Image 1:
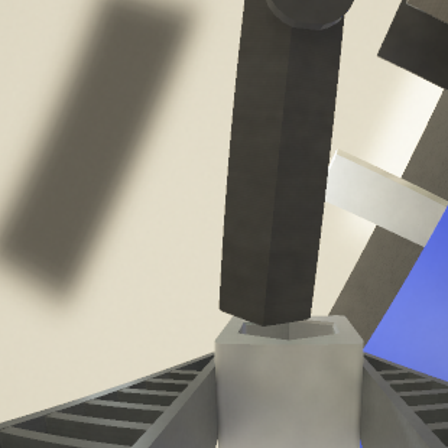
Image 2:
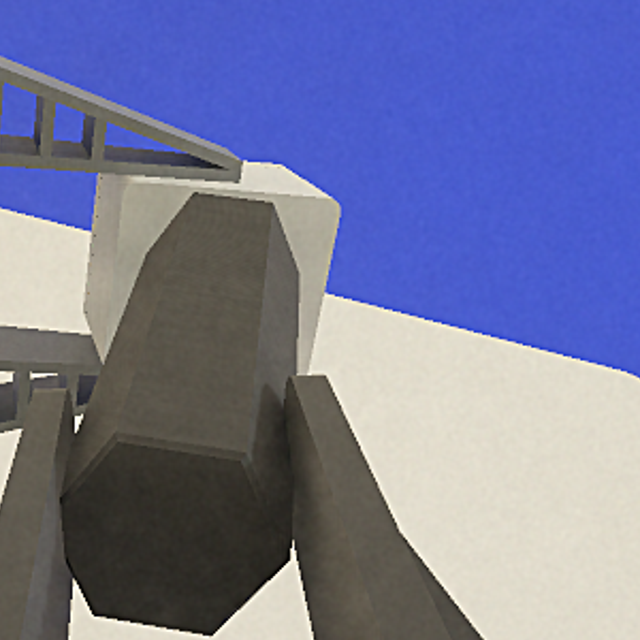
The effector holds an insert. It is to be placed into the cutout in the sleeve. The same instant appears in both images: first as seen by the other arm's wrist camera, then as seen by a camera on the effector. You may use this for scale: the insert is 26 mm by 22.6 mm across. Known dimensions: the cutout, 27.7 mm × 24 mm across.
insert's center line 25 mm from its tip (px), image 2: (212, 314)
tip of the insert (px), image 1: (265, 306)
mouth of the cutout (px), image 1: (289, 327)
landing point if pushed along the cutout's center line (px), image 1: (265, 328)
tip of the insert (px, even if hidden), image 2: (222, 262)
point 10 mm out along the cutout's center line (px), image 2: (231, 304)
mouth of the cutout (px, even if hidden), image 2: (219, 289)
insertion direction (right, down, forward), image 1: [0.00, 1.00, -0.02]
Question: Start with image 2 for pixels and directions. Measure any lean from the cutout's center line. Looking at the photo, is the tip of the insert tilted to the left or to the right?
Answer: To the right.
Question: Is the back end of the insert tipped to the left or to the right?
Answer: left
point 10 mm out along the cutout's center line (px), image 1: (289, 290)
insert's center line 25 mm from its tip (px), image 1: (274, 211)
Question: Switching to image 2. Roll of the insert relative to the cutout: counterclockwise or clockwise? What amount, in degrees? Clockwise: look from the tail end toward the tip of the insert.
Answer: 0.7 degrees counterclockwise
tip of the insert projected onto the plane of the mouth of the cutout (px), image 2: (215, 254)
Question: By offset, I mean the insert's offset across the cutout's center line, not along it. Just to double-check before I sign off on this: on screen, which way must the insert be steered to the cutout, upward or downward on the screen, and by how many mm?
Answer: Downward, 6.2 mm
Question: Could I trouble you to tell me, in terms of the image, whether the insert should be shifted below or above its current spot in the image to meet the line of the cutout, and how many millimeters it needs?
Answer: Below, 6.2 mm
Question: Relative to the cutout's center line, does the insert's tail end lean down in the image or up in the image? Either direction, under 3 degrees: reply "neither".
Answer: down
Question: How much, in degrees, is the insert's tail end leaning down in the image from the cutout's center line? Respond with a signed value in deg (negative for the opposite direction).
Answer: 4.3
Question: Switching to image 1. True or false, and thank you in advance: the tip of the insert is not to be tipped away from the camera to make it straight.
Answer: True
